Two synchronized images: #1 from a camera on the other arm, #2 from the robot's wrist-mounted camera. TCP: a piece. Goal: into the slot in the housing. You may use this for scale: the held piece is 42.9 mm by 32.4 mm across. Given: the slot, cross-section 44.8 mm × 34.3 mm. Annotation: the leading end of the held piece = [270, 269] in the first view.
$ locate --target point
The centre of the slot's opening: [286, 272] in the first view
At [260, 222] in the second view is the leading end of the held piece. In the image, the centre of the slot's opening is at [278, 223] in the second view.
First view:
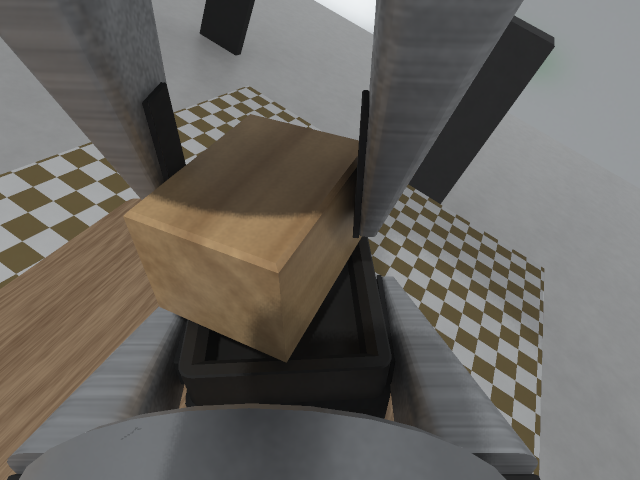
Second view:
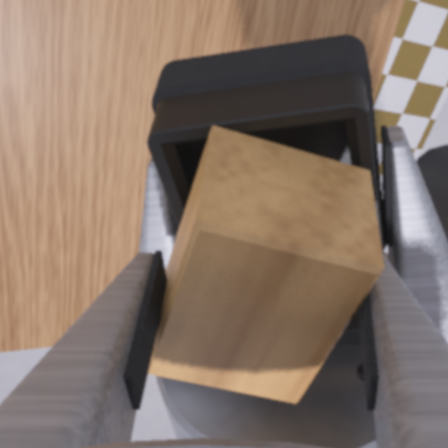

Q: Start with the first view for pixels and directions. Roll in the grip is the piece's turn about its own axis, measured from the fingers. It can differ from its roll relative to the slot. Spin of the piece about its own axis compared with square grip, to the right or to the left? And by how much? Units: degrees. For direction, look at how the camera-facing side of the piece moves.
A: 20.2° left

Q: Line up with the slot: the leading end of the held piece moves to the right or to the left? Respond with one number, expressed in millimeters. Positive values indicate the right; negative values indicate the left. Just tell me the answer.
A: 3.7

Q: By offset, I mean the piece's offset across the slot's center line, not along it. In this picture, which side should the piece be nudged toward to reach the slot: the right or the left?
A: It should be nudged toward the right.

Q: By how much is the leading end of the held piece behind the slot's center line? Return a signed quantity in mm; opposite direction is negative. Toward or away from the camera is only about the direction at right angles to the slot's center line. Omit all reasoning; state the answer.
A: 1.3

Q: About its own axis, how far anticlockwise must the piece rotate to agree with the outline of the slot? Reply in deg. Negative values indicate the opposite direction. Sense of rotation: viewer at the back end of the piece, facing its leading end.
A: 28.7

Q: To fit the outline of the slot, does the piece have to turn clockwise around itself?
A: No
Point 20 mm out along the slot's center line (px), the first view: [281, 209]
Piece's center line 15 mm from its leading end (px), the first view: [265, 223]
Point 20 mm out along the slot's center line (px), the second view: [276, 293]
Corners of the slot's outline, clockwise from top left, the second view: [172, 150], [346, 127], [366, 284], [224, 299]
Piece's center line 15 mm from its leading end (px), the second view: [257, 273]
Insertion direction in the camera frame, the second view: [0.01, -0.64, 0.77]
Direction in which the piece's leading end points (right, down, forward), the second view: [0.01, -0.64, 0.77]
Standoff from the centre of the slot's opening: 0.1 mm
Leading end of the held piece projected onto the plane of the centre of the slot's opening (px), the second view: [260, 221]
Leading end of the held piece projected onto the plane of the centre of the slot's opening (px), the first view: [270, 269]
